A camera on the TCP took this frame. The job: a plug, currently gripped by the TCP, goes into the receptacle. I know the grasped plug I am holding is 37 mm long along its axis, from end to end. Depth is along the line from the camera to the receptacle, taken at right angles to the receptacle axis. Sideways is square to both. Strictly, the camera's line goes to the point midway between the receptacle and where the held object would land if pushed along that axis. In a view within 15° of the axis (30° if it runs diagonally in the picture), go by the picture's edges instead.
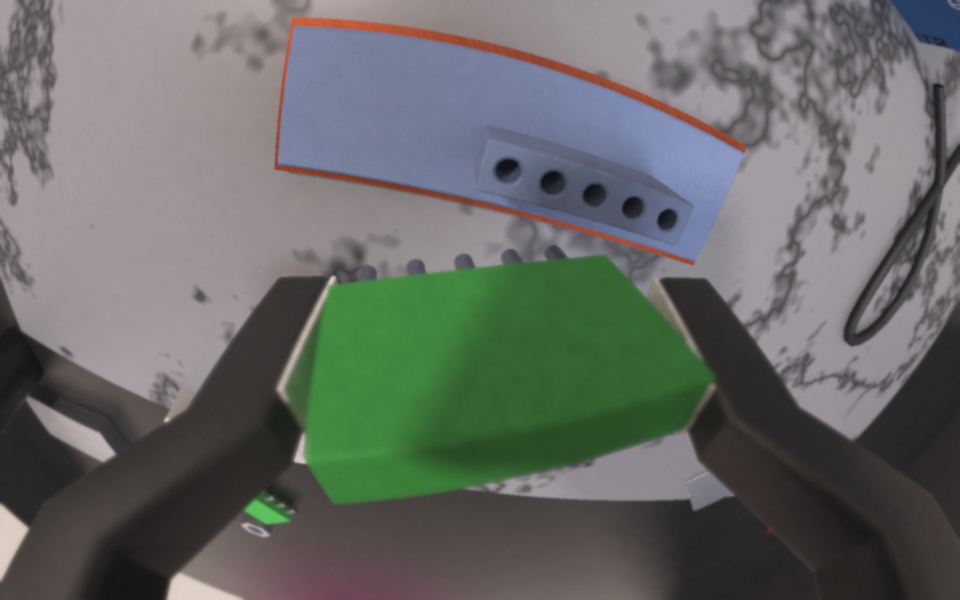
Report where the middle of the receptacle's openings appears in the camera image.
(595, 196)
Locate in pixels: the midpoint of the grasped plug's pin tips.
(463, 261)
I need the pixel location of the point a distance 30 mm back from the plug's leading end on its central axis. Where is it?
(514, 398)
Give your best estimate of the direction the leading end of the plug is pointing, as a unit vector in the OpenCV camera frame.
[-0.22, -0.56, 0.80]
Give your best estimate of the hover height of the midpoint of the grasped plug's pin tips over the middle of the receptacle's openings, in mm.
6.1 mm
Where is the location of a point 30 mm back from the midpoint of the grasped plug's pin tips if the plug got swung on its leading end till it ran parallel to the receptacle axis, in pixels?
(456, 397)
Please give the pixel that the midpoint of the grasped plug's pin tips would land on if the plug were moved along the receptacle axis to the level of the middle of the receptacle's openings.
(464, 246)
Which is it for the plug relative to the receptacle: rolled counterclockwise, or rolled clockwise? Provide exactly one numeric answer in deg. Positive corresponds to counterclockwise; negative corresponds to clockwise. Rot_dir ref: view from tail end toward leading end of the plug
14
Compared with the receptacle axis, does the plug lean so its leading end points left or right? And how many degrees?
Left, 10 deg
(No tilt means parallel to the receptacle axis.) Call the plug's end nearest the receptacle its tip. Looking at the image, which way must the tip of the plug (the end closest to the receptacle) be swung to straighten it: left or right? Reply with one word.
right
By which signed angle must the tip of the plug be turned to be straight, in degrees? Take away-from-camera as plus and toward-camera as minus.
+6°
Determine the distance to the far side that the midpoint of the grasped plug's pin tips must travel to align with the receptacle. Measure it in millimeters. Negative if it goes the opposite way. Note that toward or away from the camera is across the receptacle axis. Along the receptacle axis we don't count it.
-0.9
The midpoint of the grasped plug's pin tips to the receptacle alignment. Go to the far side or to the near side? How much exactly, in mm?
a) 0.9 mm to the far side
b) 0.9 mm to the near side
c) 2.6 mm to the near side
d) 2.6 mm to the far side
b
